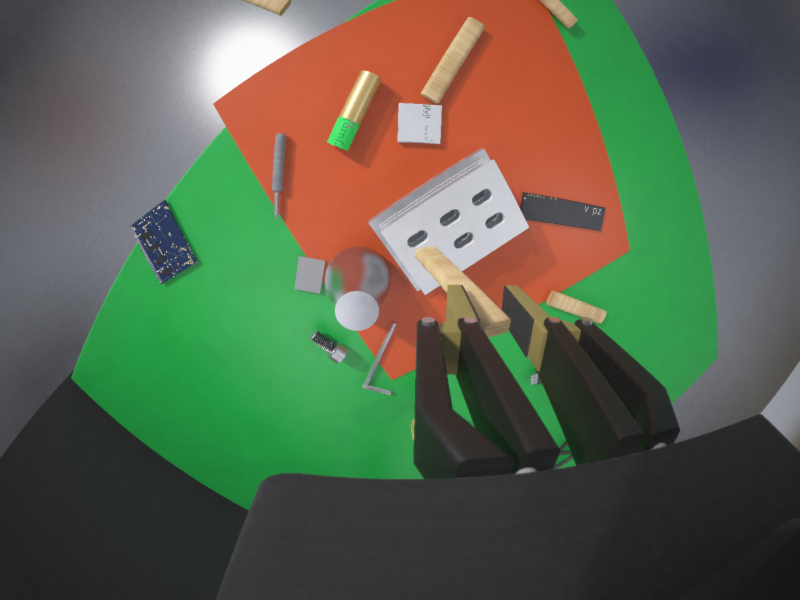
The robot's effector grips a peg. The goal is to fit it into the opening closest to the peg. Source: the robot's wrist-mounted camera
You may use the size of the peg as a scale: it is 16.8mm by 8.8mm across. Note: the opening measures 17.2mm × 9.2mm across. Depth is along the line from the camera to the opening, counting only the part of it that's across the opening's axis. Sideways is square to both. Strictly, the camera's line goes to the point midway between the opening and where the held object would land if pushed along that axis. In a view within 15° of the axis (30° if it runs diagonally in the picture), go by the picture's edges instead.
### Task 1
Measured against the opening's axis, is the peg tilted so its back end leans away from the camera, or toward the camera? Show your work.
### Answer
Tip at (426, 252)
50 mm back along its center line: (462, 290)
If it were straight, that would be at (442, 280)
The difference has a component of 20.9 px away from the camera
At about 1.66 px/mm, that's 20.9 / 1.66 = 12.6 mm
Its back end leans asin(12.6 / 50) = 15° that way, so its tip points toward the camera
=> away
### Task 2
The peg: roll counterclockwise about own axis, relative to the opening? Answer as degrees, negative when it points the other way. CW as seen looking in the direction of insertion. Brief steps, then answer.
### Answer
Across its tip, its midline runs from (414, 254) to (437, 251)
Matched to the opening, that would run from (416, 260) to (436, 245)
So it's rolled about 34° clockwise
=> -34
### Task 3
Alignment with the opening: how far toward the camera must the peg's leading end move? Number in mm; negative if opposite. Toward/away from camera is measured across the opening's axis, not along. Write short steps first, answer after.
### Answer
Tip at (426, 252), opening at (417, 239)
Gap along the axis ≈ 35.7 mm
Pushed straight in, it lands at (417, 239)
Its miss has a component of 0.1 px toward the camera
Scale that way ≈ 1.25 px/mm
Offset = 0.1 / 1.25 = 0.1 mm
=> -0.1
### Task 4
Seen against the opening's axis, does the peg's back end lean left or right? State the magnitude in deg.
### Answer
right, 8°
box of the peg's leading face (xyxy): [414, 246, 437, 259]
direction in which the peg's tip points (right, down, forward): [-0.34, -0.52, 0.78]
